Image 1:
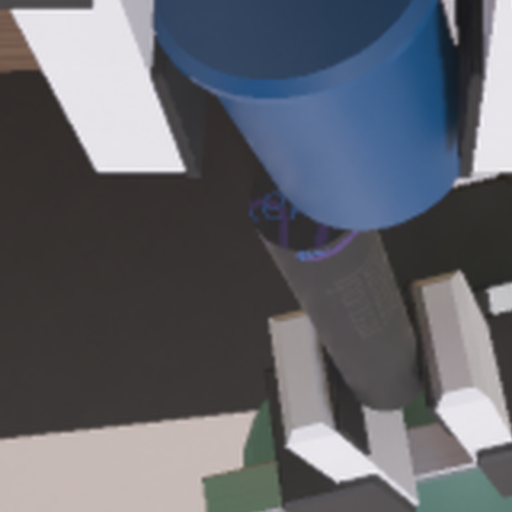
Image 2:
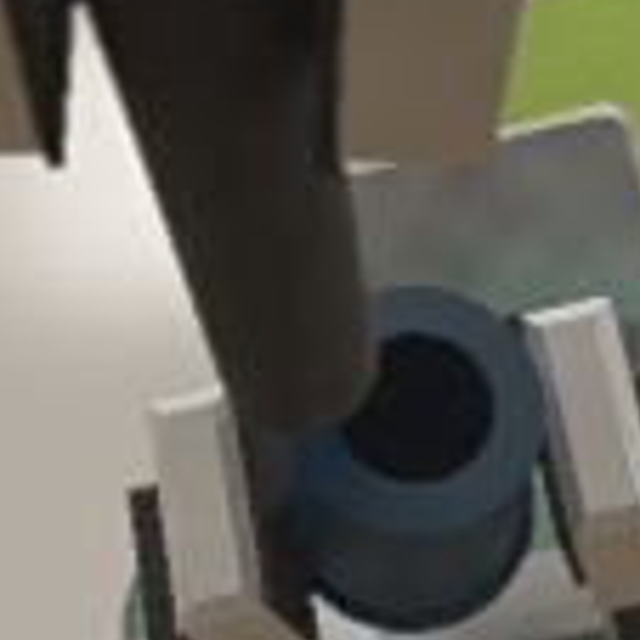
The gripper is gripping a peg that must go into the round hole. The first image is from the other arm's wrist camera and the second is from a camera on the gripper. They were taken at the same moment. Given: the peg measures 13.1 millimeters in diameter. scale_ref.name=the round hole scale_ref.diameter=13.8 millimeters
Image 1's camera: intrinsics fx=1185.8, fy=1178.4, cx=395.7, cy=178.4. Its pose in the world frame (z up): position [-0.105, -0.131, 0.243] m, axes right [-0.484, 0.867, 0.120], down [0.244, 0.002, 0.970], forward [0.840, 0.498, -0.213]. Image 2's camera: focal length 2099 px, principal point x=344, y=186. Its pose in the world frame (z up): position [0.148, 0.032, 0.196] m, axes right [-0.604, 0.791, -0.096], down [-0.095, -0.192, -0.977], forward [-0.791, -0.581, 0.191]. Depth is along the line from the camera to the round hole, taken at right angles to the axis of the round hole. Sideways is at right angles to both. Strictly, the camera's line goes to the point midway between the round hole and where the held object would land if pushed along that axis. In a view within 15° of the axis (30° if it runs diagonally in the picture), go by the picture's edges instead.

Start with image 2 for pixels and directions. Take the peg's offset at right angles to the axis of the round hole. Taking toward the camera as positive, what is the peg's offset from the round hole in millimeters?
-0.7 mm
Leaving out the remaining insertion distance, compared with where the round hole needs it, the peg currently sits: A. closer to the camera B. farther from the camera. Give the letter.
B
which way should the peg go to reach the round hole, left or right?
right
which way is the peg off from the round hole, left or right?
left
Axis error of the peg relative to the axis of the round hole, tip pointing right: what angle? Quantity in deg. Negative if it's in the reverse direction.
4
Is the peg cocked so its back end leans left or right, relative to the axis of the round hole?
Left
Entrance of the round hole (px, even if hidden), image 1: x=369, y=132
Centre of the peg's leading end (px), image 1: x=305, y=197
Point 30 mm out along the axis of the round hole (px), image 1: x=416, y=236
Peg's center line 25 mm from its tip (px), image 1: x=341, y=275
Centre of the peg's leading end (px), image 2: x=297, y=359
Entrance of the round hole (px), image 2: x=414, y=406
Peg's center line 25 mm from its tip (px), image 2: x=266, y=238
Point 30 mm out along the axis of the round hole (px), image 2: x=425, y=275
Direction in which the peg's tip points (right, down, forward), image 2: [0.07, 0.42, 0.91]
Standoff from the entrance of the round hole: 9.9 mm
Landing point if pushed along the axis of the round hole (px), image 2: x=300, y=398
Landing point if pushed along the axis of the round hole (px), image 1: x=281, y=160
